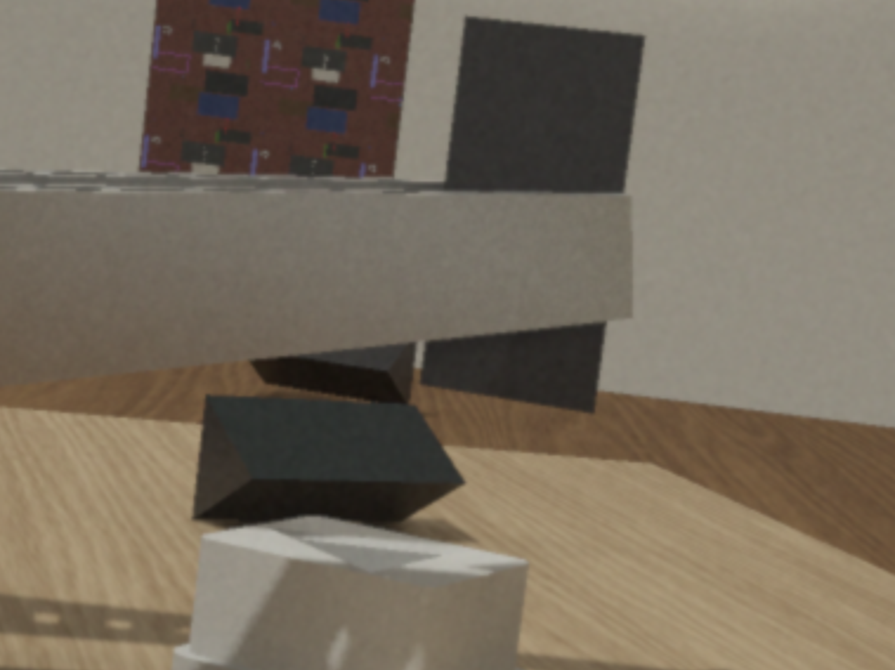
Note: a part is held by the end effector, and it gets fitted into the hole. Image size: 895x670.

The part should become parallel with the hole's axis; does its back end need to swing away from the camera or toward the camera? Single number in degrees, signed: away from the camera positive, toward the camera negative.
0

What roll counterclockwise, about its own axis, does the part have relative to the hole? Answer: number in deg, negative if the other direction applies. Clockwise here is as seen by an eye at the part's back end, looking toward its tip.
35

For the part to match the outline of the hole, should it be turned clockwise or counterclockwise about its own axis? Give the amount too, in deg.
Clockwise, 35°

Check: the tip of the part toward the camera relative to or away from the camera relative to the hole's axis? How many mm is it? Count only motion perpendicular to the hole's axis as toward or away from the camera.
Toward, 11.3 mm

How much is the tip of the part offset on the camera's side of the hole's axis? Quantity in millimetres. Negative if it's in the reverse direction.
11.3
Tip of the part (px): (524, 396)
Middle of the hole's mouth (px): (368, 549)
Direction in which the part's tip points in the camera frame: [-0.13, 0.98, 0.13]
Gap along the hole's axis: 25.1 mm
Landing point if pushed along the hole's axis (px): (500, 580)
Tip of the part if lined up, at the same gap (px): (390, 371)
